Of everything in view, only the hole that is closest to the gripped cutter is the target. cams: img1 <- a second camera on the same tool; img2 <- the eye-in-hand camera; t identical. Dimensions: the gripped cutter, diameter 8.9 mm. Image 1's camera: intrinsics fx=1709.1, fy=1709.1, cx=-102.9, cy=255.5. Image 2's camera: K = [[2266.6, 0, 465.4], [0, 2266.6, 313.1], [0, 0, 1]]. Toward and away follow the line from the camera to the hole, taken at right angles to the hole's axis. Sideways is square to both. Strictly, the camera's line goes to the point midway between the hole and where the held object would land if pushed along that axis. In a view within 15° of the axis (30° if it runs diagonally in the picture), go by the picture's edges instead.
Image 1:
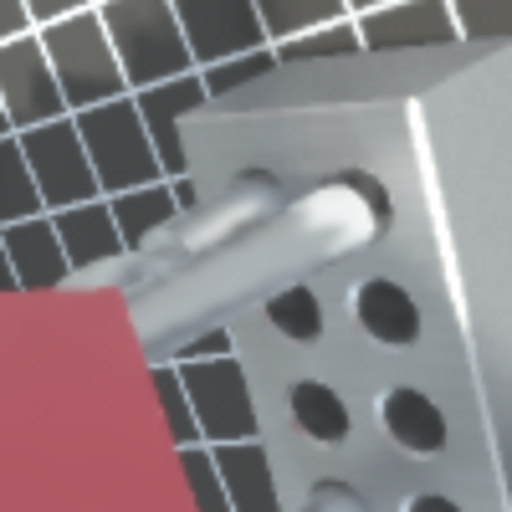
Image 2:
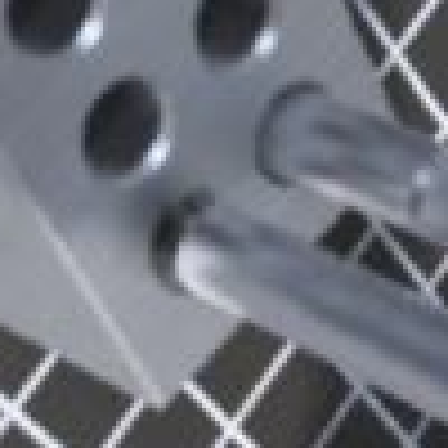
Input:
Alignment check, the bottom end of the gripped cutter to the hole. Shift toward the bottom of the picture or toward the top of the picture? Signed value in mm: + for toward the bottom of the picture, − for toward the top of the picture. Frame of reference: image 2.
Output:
0.3
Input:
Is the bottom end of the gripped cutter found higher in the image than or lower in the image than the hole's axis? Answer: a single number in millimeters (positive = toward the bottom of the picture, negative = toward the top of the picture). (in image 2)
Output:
-0.3
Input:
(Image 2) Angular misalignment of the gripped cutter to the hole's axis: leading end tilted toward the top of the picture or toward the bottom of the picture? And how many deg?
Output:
Up, 1°
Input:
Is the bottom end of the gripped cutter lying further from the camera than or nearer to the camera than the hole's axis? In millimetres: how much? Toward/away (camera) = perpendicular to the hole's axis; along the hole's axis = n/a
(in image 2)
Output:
Nearer, 0.9 mm
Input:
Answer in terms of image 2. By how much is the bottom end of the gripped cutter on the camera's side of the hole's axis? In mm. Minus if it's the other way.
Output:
0.9
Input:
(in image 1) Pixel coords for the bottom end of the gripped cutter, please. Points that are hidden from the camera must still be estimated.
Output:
[346, 217]
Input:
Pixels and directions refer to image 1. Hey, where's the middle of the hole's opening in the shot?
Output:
[355, 203]
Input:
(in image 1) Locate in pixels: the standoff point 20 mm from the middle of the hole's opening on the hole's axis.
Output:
[257, 262]
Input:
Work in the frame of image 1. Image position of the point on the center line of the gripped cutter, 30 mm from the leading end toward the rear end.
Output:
[190, 299]
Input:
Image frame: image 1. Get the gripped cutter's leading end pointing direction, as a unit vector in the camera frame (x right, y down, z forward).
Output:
[0.75, -0.33, 0.58]
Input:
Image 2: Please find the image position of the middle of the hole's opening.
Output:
[193, 241]
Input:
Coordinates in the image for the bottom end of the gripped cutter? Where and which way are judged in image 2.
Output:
[206, 244]
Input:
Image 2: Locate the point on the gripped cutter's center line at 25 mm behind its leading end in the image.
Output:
[401, 342]
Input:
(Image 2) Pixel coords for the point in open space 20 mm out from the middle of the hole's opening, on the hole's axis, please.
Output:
[342, 311]
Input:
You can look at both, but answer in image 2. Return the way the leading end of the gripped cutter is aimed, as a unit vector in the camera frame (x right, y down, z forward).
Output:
[-0.75, -0.36, 0.56]
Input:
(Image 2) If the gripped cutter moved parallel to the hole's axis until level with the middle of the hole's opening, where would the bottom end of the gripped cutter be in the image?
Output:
[188, 236]
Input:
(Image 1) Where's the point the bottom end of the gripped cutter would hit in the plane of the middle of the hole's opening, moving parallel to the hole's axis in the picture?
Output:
[358, 210]
